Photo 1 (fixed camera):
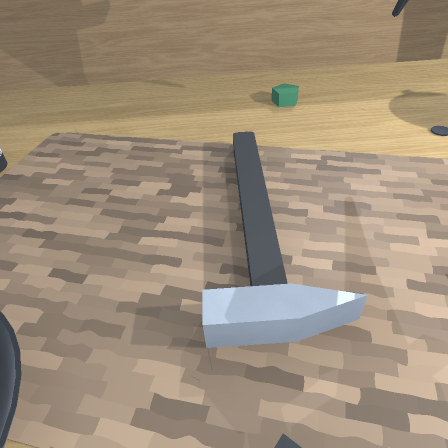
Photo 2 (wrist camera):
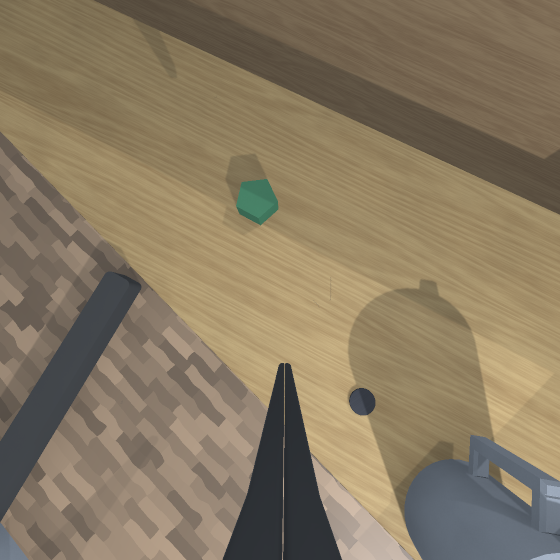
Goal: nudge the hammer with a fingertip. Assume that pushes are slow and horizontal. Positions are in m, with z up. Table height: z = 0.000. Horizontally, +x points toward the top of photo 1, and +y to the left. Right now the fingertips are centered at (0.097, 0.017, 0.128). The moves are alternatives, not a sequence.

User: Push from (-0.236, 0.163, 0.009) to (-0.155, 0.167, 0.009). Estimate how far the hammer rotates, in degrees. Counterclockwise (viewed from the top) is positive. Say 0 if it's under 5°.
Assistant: 0

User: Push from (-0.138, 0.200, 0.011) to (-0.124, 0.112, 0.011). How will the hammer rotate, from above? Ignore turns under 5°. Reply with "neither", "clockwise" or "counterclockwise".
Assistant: clockwise

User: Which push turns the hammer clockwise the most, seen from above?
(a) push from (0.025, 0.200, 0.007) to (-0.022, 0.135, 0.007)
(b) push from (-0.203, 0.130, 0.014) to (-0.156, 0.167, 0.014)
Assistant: (a)
